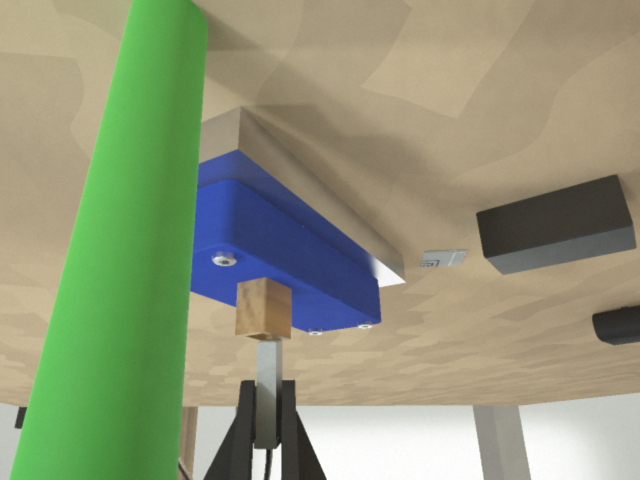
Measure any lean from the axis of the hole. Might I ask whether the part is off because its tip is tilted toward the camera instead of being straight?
Yes

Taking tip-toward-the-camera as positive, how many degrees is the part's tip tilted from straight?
15 degrees

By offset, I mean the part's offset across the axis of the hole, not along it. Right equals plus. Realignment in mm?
-2 mm

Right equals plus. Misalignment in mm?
2 mm

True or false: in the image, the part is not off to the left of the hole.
True

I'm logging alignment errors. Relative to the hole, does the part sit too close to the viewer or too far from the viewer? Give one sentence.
It sits too close to the viewer.

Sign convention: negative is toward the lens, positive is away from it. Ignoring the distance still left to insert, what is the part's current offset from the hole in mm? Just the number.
-2

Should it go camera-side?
No.
